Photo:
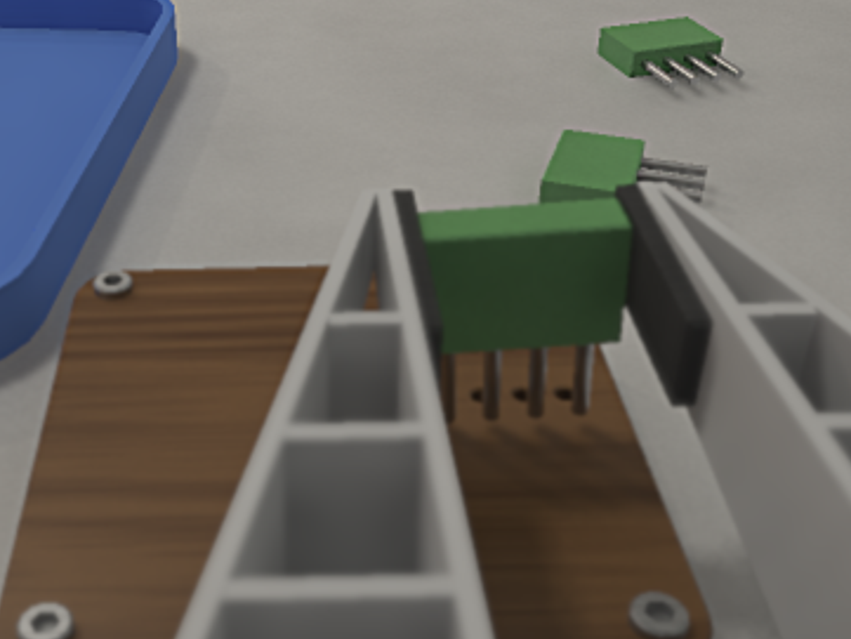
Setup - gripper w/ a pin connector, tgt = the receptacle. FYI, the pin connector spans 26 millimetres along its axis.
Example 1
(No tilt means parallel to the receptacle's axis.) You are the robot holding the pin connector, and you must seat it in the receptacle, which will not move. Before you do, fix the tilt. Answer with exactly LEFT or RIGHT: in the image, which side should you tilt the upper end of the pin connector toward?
RIGHT
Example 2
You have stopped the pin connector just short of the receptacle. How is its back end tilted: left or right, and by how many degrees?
Left, 3.1°
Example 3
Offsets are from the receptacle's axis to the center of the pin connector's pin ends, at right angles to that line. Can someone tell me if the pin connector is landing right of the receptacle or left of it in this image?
It's landing right of it.
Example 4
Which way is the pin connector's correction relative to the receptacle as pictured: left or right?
Left
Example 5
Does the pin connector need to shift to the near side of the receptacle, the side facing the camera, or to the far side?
far
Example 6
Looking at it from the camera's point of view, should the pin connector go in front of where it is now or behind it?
behind
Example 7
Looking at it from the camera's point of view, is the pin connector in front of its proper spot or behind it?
front
